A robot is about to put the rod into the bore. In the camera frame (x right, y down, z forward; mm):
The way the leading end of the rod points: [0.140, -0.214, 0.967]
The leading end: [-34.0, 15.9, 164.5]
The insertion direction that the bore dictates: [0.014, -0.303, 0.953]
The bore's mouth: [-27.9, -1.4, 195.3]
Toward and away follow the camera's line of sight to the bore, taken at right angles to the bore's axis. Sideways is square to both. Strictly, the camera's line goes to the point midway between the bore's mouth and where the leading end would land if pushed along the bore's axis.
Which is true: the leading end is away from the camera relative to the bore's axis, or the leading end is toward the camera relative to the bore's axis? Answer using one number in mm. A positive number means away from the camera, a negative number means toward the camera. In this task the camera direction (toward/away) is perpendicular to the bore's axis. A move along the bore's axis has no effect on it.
+9
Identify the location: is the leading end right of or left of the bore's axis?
Left
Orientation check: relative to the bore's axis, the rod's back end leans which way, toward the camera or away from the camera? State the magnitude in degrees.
Toward, 1°
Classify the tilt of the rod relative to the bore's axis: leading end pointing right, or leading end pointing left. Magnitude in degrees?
Right, 9°
